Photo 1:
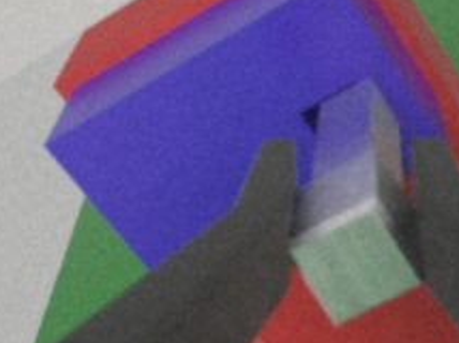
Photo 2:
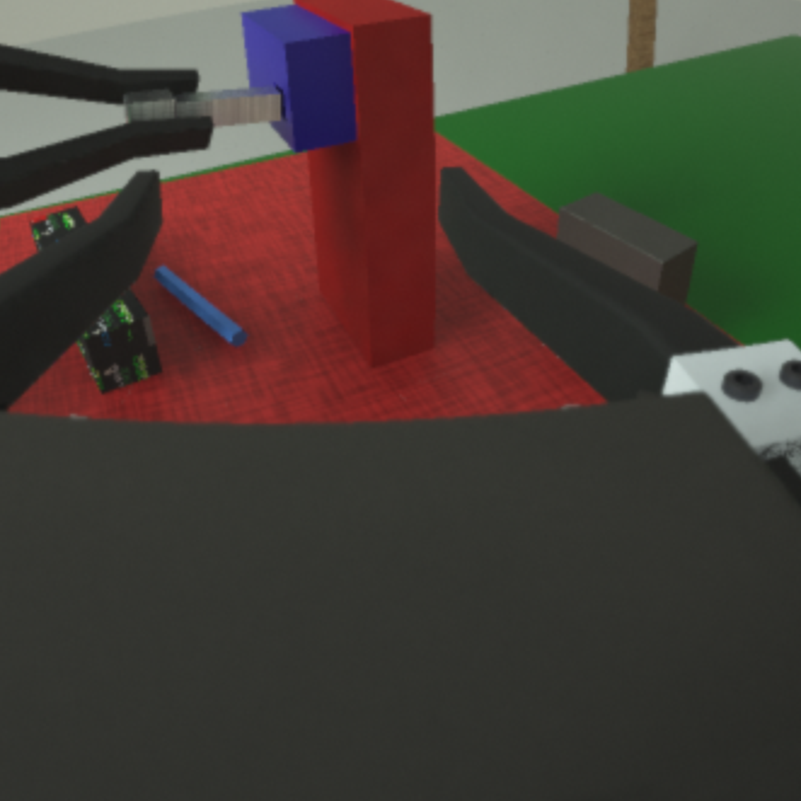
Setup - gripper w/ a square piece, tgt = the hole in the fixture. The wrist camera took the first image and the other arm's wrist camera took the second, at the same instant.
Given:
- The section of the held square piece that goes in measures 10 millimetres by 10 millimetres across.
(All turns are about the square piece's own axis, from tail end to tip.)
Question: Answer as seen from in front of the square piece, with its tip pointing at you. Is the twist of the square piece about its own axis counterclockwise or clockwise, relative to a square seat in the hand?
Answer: clockwise
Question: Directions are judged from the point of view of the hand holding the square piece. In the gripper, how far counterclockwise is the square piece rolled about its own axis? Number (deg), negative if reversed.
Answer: 30
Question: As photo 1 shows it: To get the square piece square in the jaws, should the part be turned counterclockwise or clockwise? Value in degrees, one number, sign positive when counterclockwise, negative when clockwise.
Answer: -30
